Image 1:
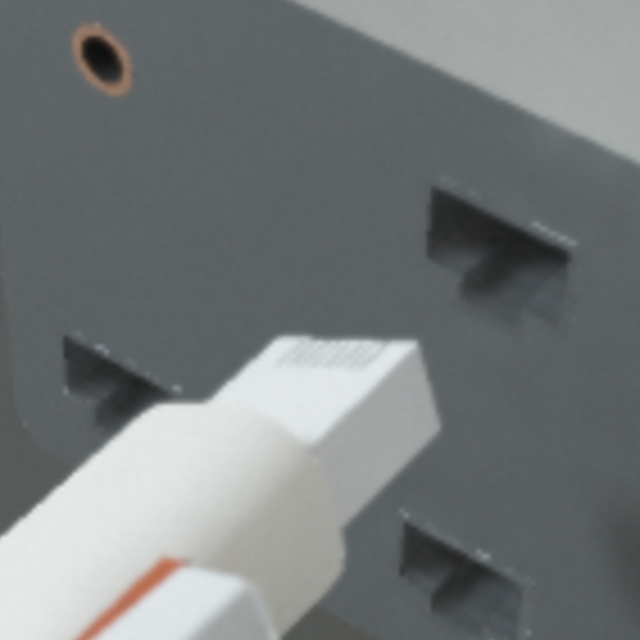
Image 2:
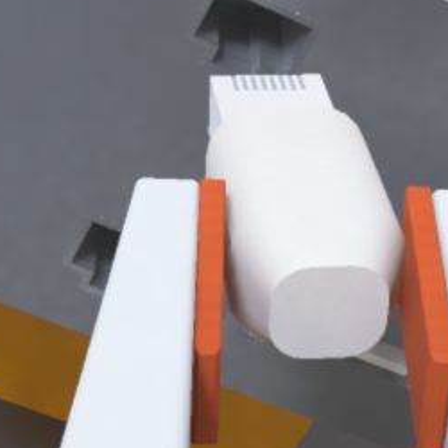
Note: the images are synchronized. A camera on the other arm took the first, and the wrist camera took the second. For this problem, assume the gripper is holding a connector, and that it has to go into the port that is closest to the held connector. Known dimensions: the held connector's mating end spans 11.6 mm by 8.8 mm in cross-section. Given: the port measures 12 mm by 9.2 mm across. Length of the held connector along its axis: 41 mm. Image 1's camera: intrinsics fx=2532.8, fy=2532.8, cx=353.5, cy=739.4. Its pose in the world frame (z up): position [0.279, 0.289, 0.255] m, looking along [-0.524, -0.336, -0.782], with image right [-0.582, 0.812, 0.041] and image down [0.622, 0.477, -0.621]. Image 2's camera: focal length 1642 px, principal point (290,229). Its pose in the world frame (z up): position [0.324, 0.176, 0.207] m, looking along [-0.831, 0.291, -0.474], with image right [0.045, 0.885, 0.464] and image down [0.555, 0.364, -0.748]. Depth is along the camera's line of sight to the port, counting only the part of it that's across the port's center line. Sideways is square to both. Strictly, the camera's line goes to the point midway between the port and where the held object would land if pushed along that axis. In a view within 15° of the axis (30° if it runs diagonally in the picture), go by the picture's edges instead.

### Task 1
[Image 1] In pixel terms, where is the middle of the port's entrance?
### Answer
(496,255)
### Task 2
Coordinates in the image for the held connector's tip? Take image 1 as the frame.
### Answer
(361,381)
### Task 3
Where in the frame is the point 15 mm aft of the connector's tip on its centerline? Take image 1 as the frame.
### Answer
(241,495)
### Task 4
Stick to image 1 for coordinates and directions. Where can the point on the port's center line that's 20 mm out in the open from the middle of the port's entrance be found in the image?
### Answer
(335,407)
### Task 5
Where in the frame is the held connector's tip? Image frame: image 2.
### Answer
(263,102)
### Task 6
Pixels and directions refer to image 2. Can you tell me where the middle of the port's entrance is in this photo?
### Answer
(253,32)
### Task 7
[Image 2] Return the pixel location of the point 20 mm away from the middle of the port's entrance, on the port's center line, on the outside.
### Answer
(258,118)
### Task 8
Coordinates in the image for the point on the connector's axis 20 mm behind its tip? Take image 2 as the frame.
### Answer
(291,192)
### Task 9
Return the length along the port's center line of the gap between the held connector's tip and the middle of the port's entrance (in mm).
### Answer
18
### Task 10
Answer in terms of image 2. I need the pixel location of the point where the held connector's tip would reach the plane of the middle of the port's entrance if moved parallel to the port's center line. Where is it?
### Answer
(259,28)
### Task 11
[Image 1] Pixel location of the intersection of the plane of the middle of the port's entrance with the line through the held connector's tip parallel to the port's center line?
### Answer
(501,249)
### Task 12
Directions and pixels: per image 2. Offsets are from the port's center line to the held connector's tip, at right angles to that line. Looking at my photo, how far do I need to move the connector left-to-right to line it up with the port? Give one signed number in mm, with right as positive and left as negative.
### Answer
-1 mm
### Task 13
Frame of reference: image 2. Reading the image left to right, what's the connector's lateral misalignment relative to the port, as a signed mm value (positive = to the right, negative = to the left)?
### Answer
+1 mm
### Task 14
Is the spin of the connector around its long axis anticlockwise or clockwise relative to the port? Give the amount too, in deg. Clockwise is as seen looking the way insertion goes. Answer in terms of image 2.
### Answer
24.2° anticlockwise
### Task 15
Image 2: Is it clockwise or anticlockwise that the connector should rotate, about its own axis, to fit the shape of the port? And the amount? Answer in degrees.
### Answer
24.2° clockwise
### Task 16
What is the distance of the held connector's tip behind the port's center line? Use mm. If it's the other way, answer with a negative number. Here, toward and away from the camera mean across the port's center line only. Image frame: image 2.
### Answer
0
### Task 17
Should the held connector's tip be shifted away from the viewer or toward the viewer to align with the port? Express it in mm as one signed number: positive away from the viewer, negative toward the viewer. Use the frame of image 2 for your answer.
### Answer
0
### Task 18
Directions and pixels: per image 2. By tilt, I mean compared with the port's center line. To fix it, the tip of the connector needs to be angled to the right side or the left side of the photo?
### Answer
It needs to be angled to the right side.
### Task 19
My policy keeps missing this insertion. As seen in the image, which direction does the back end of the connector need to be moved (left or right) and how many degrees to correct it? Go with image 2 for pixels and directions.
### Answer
Left, 6.1 degrees
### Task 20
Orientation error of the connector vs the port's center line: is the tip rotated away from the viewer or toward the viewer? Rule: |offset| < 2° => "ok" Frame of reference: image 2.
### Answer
away
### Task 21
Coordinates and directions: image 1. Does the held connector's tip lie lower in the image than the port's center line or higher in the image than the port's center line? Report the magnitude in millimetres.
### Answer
0 mm
